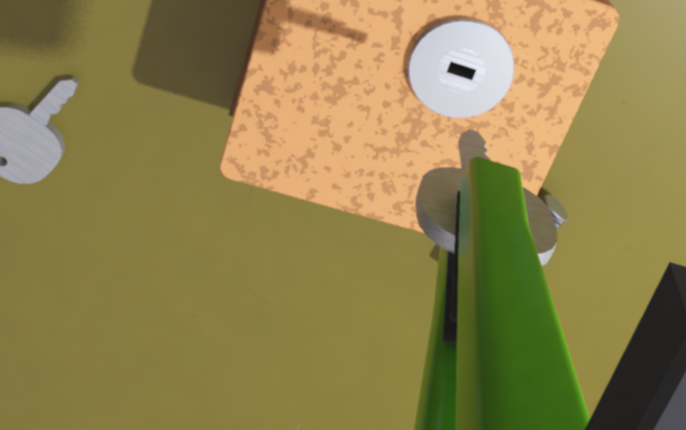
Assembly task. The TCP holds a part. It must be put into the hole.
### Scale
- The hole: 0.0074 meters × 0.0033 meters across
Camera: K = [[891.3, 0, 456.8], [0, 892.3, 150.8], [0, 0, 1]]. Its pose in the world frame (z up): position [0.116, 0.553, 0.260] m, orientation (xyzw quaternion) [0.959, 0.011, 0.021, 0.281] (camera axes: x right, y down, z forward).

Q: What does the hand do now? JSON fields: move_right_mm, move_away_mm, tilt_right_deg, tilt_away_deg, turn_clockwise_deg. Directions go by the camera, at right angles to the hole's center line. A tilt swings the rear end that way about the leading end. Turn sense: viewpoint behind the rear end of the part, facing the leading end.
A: {"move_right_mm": 0.0, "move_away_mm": 0.0, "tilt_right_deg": 0, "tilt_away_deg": 0, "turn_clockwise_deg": 3}
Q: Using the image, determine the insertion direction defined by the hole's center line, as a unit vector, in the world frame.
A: [-0.03, -0.08, -1.00]
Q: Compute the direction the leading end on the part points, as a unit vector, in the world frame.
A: [-0.03, -0.08, -1.00]
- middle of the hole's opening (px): [461, 70]
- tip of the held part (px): [472, 135]
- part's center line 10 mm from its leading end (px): [475, 155]
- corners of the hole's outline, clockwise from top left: [450, 61], [476, 69], [472, 80], [446, 72]
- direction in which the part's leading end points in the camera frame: [-0.06, -0.47, 0.88]
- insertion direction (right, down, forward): [-0.06, -0.47, 0.88]
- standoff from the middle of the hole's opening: 37 mm
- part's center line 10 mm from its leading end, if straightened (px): [475, 155]
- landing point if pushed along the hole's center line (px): [461, 70]
